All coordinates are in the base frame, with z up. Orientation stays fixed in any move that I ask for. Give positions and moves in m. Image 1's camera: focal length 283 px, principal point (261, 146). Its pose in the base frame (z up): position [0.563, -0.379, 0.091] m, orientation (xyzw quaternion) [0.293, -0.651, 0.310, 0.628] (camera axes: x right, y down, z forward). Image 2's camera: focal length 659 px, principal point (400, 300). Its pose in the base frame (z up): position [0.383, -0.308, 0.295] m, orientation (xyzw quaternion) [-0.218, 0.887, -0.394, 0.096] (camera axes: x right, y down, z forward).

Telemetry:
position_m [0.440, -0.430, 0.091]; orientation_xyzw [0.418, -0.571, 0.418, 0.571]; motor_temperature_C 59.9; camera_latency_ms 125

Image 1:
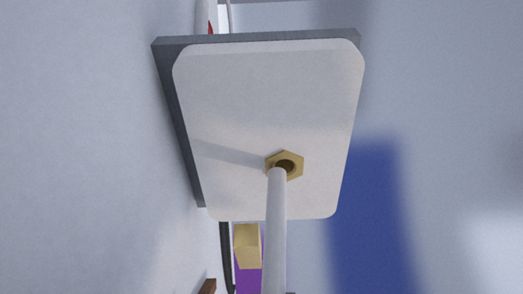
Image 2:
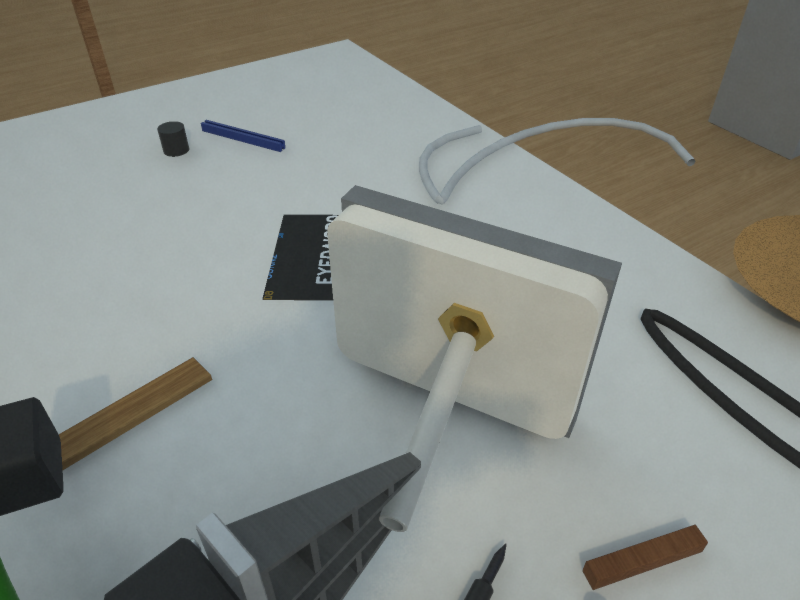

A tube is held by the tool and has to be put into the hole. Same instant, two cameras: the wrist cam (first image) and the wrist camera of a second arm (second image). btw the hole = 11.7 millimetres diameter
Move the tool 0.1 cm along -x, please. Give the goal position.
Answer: [0.439, -0.430, 0.091]
